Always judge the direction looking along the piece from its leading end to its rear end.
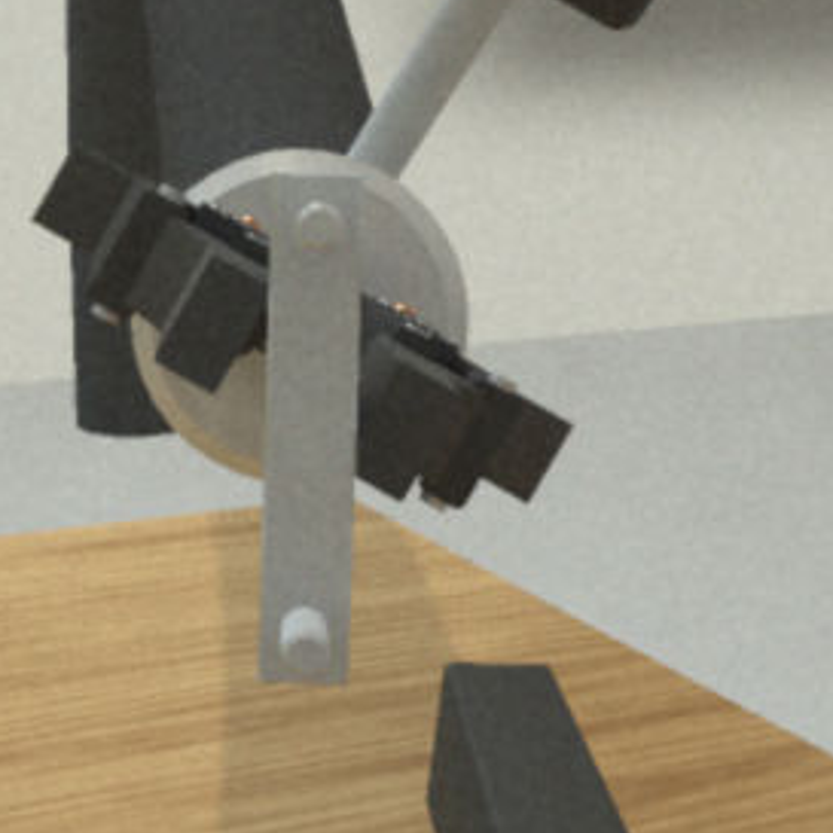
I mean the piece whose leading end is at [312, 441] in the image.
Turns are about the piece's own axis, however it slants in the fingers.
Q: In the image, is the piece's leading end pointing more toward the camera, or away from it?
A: toward
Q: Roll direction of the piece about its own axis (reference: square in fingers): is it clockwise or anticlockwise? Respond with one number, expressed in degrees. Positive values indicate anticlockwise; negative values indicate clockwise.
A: +28
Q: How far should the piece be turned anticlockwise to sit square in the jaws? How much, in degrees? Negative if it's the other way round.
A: -28
